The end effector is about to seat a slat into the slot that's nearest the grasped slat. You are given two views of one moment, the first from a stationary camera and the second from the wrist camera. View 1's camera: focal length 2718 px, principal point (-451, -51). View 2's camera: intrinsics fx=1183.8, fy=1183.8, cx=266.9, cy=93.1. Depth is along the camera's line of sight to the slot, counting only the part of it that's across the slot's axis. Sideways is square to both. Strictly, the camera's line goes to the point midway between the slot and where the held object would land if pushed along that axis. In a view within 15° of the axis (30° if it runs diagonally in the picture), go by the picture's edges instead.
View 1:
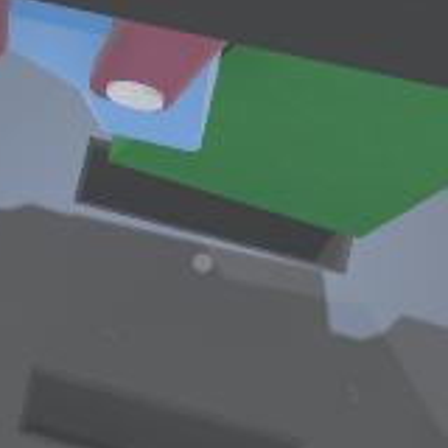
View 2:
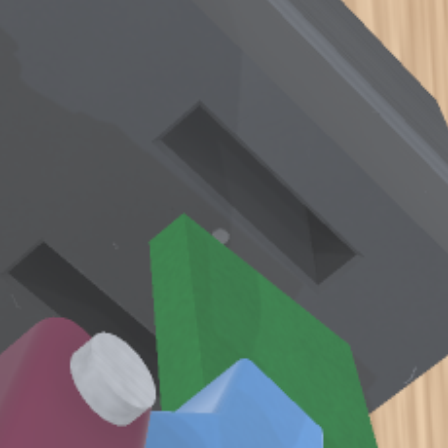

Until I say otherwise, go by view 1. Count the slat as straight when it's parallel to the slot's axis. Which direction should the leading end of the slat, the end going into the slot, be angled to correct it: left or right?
right
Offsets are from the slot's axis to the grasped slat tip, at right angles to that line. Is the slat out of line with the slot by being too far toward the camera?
Yes
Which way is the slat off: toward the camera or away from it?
Toward the camera, 2.0 mm.
